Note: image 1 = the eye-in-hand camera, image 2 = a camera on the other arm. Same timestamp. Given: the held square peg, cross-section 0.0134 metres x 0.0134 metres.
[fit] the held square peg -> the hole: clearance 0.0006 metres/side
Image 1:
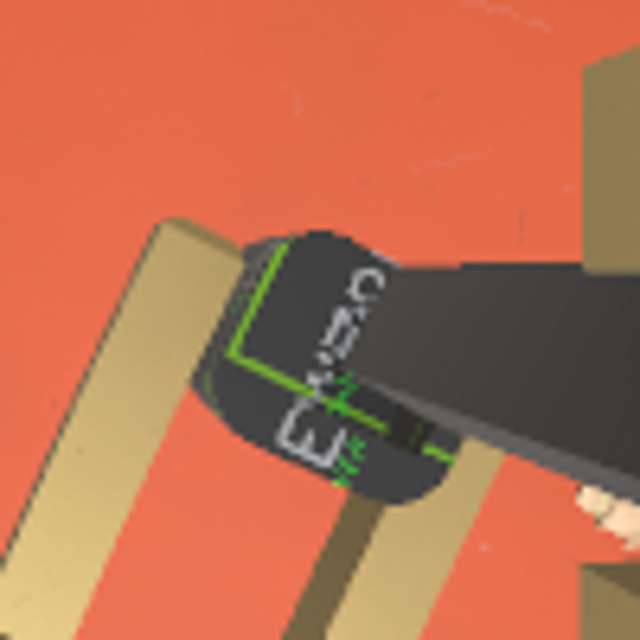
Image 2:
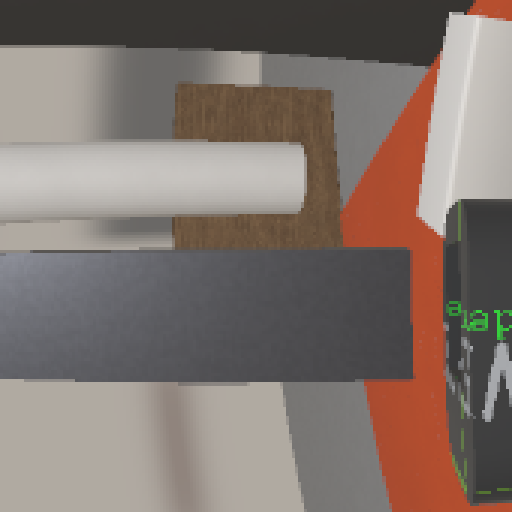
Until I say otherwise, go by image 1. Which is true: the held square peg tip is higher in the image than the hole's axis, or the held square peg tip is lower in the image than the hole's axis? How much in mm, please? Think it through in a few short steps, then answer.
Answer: Tip at (417, 345), hole at (391, 376)
Gap along the axis ≈ 4.6 mm
Pushed straight in, it lands at (407, 343)
Its miss has a component of 32.9 px up in the image
Scale that way ≈ 8.58 px/mm
Offset = 32.9 / 8.58 = 3.8 mm
Answer: 3.8 mm higher
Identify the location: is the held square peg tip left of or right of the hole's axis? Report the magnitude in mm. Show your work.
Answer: Tip at (417, 345), hole at (391, 376)
Gap along the axis ≈ 4.6 mm
Pushed straight in, it lands at (407, 343)
Its miss has a component of 16.9 px right
Scale that way ≈ 8.34 px/mm
Offset = 16.9 / 8.34 = 2.0 mm
Answer: 2.0 mm right
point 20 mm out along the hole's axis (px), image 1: (433, 390)
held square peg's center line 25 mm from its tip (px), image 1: (478, 358)
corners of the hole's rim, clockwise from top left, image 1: (363, 292), (471, 347), (419, 458), (309, 406)
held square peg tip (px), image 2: (409, 308)
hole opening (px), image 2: (452, 311)
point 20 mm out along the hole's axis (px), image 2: (268, 313)
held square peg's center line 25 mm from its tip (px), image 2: (194, 310)
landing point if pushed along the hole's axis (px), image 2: (449, 308)
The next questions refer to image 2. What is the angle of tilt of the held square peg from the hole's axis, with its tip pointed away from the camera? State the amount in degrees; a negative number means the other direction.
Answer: 0
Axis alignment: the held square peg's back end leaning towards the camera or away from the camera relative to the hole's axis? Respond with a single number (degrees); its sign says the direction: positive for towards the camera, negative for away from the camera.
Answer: 0
